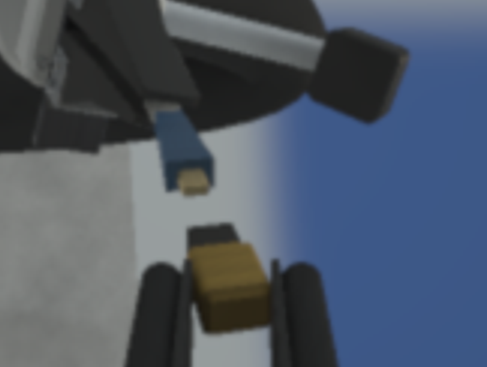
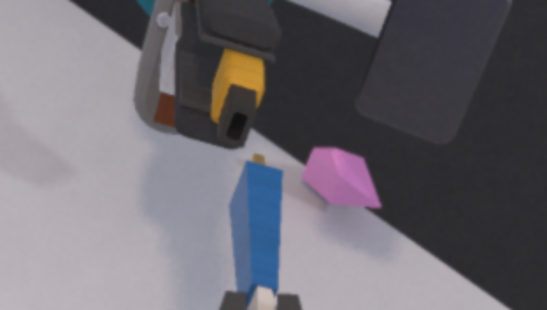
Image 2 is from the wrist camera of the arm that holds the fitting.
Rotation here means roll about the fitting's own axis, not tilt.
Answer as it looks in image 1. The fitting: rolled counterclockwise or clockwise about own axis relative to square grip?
counterclockwise
